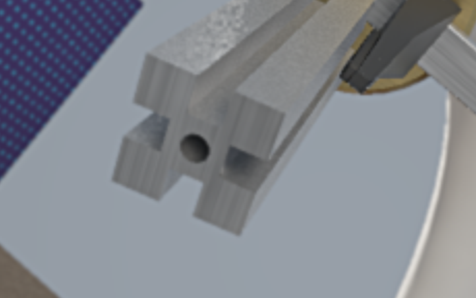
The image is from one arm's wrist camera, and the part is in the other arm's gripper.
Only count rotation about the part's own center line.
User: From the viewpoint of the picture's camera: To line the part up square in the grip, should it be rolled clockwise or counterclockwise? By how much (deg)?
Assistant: 17 degrees clockwise
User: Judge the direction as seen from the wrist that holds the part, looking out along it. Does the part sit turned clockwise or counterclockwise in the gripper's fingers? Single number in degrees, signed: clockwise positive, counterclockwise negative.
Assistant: 17
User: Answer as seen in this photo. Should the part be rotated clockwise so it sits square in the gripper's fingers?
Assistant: Yes
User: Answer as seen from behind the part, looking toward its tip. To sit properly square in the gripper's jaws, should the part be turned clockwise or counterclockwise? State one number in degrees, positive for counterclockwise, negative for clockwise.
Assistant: 17
